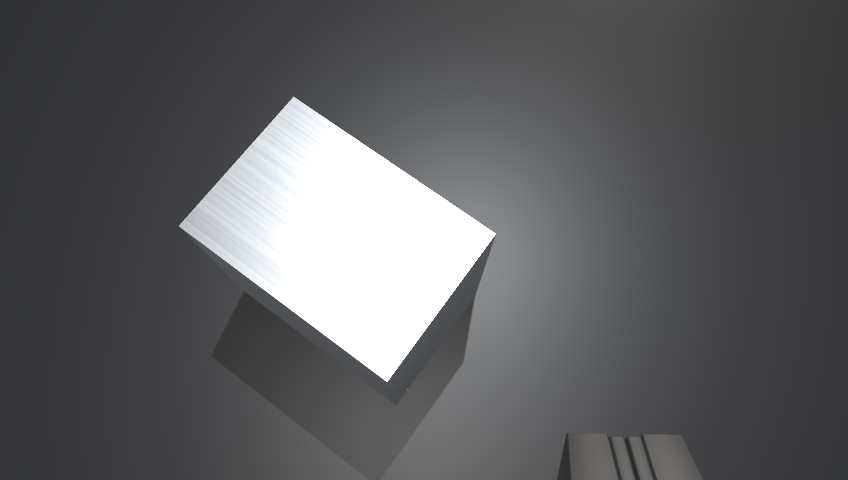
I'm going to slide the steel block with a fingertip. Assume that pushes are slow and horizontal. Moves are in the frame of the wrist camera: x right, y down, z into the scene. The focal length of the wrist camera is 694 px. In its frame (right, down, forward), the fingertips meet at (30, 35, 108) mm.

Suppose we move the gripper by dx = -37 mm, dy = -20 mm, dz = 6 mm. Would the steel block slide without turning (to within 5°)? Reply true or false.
false
